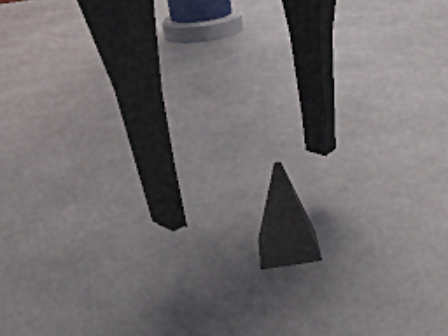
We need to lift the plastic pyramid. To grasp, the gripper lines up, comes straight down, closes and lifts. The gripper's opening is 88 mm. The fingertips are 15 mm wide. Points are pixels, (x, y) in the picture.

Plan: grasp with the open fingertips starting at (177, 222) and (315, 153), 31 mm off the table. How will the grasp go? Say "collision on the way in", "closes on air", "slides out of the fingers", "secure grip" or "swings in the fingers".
closes on air
